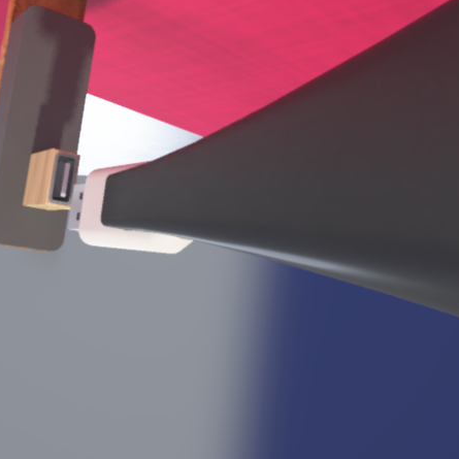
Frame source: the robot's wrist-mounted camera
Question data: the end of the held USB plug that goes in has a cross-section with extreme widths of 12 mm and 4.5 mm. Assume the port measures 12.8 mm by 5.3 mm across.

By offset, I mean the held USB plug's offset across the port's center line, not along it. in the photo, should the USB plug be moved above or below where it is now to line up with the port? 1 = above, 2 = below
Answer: 1

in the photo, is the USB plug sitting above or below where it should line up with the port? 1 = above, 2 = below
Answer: 2

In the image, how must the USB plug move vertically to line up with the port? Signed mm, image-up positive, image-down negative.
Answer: +8.2 mm

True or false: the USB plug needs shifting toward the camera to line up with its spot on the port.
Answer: False

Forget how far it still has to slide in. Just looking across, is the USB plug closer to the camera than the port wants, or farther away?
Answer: closer

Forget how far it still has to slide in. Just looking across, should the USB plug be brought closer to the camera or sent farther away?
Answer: farther away
